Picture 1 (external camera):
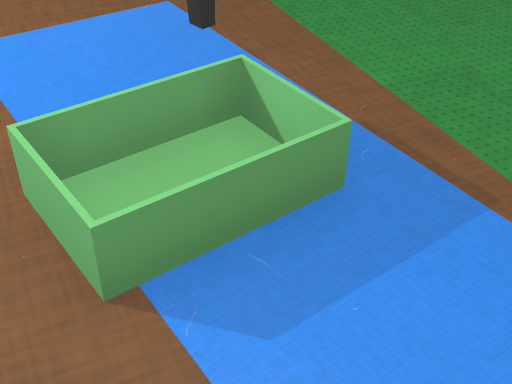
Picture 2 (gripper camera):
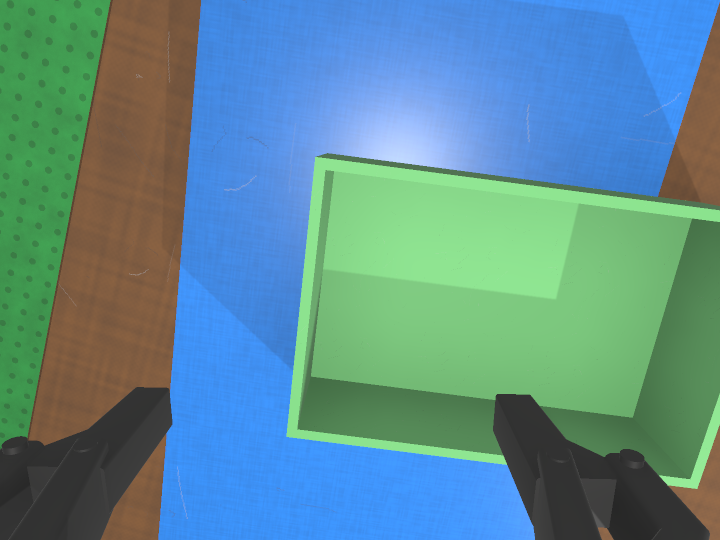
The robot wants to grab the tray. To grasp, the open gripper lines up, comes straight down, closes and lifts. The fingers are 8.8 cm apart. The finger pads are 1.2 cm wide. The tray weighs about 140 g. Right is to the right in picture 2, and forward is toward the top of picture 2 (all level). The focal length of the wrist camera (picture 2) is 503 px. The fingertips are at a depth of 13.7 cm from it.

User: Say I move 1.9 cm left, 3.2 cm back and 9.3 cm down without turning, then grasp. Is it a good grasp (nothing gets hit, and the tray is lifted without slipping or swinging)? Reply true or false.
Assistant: true

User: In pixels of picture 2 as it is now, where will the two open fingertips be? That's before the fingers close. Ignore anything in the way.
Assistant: (213, 365) and (400, 369)

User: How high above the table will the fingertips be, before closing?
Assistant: 1.2 cm
